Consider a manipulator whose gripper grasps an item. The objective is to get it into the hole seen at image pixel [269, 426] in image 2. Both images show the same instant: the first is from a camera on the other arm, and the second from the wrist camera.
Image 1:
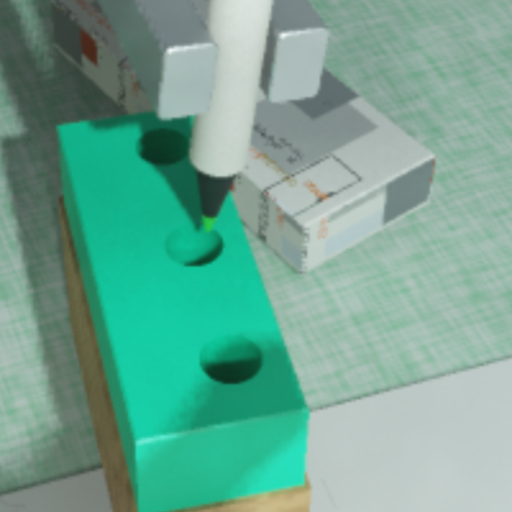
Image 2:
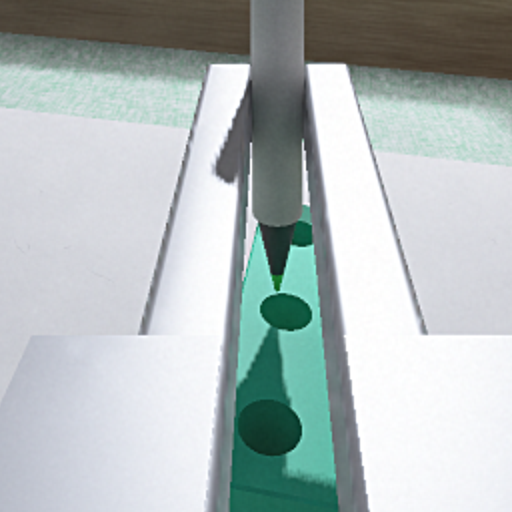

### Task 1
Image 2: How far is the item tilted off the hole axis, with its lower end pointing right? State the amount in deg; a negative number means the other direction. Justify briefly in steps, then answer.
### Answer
Lower end at [277, 290]
50 mm back along its center line: [277, 87]
If it were straight, that would be at [302, 89]
The difference has a component of 24.8 px left
At about 4.55 px/mm, that's 24.8 / 4.55 = 5.5 mm
Its upper end leans asin(5.5 / 50) = 6° that way, so its lower end points right
Answer: +6
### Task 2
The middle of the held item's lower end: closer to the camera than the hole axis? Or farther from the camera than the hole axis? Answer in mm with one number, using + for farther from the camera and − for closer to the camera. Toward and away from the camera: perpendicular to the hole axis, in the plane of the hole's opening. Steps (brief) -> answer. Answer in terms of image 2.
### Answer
Image 2: lower end at [277, 290], hole at [269, 426]
Image 1: lower end at [207, 230], hole at [162, 146]
Let g be the gap along the axis, d the offset away from image 2's camera, and s the offset to the right in image 2
s ≈ -2.0 mm
In image 2 it looks 26.2 mm out along the axis: 0.7 g + 0.71 d + 0.01 s = 26.2
In image 1 it looks -17.6 mm out along the axis: 0.74 g - 0.66 d - 0.14 s = -17.6
Solving: g = 4.7 mm, d = 32.3 mm
Answer: +32.3
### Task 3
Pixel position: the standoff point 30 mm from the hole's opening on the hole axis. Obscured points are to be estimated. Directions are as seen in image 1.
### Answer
[159, 40]
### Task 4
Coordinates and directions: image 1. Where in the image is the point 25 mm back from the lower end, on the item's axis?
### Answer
[220, 138]
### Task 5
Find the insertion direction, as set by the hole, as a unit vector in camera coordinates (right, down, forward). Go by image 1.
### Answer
[0.01, 0.73, 0.69]
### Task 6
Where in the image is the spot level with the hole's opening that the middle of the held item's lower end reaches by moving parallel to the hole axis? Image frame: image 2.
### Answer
[275, 307]
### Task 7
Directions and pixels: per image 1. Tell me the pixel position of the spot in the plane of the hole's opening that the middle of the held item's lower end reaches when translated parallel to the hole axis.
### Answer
[207, 245]
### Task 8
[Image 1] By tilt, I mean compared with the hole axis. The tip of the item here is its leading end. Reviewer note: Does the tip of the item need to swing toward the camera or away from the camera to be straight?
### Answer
The tip needs to swing 2° away from the camera.
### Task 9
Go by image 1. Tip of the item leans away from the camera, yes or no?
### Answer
No
